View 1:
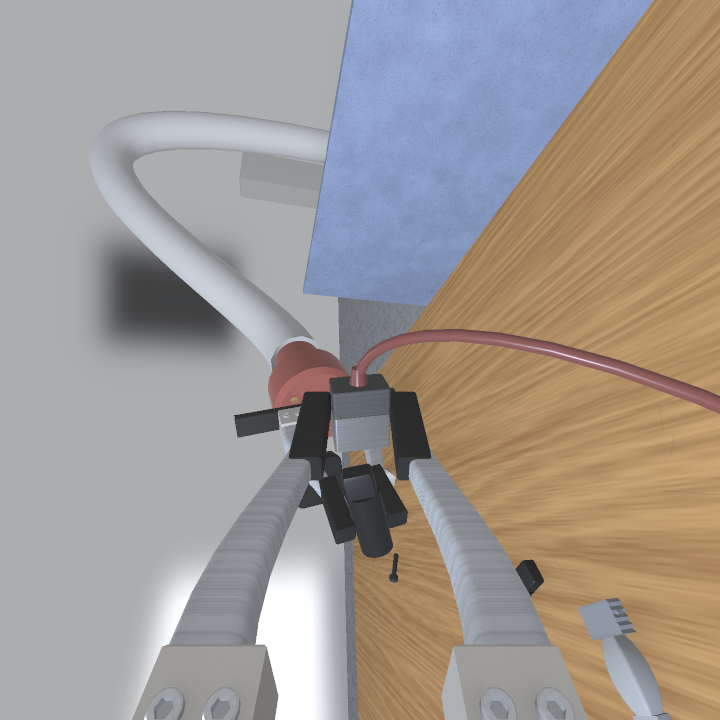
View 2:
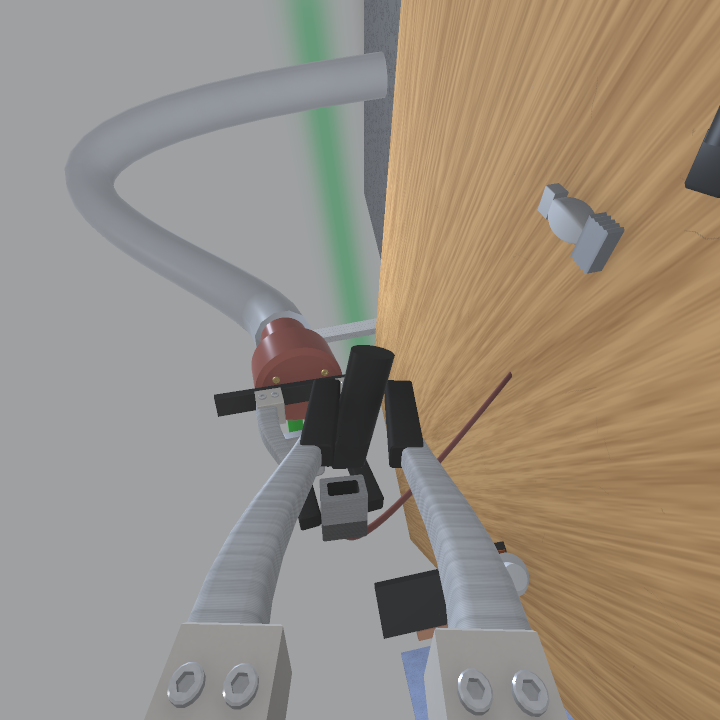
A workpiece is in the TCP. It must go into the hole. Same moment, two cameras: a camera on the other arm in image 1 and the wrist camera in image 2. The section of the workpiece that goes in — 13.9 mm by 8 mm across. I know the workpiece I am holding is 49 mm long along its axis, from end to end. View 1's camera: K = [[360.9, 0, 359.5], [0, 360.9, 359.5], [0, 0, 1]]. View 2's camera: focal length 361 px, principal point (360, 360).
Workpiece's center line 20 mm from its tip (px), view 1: (365, 504)
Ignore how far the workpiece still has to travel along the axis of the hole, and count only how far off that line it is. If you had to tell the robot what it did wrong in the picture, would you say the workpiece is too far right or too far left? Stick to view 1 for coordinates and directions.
I'd say it's too far left.
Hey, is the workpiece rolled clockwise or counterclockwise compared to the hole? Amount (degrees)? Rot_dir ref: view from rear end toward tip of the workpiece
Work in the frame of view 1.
8° counterclockwise
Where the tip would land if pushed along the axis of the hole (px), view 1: (354, 424)
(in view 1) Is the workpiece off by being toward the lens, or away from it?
Away from the lens, 11.4 mm.
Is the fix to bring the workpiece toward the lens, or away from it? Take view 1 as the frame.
Toward the lens, 11.4 mm.
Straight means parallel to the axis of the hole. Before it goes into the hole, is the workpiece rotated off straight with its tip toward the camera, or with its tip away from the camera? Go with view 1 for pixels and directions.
It's rotated with its tip toward the camera.
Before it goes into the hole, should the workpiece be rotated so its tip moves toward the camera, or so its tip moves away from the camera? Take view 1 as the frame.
It should be rotated so its tip moves away from the camera.
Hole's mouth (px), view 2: (343, 487)
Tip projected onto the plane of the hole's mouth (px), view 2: (345, 507)
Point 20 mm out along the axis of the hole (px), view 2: (343, 452)
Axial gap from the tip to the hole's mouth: 23.9 mm
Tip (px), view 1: (356, 471)
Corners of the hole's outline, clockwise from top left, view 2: (326, 482), (357, 479), (360, 492), (328, 496)
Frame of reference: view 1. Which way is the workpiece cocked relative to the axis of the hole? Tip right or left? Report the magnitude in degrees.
11° left
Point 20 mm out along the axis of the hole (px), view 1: (361, 480)
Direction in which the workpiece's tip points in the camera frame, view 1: [-0.21, -0.89, -0.40]
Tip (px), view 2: (345, 462)
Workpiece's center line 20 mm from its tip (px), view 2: (355, 421)
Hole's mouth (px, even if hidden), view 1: (360, 438)
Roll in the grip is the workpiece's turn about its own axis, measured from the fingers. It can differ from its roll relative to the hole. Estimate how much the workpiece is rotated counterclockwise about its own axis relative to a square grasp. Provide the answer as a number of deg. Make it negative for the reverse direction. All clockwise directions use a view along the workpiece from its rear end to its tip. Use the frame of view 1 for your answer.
18
